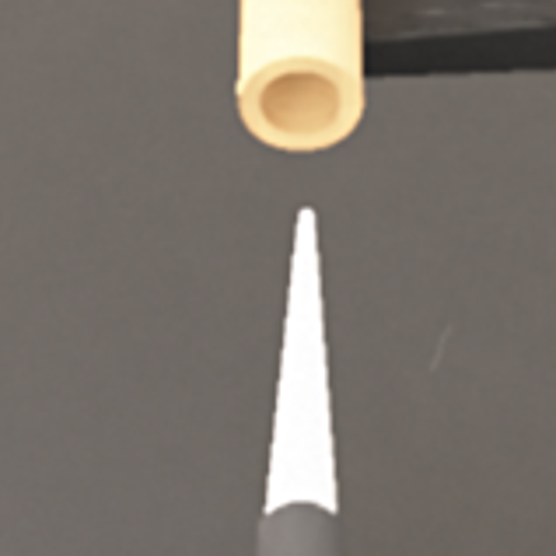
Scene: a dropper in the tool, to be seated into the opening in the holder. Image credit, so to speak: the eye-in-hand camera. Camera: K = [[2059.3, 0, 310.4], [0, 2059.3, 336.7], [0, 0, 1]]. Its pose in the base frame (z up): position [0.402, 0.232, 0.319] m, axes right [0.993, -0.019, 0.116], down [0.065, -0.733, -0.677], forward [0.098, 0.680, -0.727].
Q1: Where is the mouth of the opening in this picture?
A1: (300, 103)
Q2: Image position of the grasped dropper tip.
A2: (306, 215)
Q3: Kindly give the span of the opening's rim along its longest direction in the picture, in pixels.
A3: 84
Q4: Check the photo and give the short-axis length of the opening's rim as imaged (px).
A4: 64
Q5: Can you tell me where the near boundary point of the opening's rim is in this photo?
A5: (300, 70)
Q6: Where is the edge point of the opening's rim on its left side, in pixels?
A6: (258, 103)
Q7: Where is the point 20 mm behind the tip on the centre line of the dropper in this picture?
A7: (303, 379)
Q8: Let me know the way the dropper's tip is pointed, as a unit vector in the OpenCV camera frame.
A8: [0.01, -0.68, 0.73]
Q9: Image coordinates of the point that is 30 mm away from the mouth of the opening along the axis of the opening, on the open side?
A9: (299, 366)
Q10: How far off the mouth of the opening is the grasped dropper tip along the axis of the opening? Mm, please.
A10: 6 mm
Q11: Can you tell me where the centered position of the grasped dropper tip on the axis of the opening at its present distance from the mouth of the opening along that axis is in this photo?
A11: (300, 151)
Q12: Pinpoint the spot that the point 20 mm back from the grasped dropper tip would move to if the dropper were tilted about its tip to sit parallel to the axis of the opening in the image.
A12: (306, 391)
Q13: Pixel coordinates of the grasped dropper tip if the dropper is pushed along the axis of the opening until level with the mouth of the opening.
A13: (306, 167)
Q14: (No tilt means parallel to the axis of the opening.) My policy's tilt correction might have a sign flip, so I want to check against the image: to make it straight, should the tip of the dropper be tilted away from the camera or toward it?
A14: The tip should be tilted toward the camera.
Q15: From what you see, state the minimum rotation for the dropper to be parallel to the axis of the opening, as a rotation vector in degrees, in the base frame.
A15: [4, 0, 1]
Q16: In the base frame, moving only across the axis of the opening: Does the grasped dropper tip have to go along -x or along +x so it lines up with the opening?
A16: -x
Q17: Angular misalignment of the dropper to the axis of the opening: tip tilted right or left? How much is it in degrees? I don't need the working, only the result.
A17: 1° right
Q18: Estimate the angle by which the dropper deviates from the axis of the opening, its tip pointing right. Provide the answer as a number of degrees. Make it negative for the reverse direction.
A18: 1
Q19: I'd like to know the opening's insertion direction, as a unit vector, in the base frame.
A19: [0.02, 1.00, 0.00]
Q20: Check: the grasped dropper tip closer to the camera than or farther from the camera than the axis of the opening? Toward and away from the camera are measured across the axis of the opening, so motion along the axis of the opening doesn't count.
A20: Farther
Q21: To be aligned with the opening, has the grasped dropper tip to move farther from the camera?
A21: No
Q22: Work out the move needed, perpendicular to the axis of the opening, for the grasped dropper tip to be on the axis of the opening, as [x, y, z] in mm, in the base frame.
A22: [-1.4, 0.0, 7.2]
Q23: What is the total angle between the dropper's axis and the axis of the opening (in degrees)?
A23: 4
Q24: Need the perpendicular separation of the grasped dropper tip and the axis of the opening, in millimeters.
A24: 7
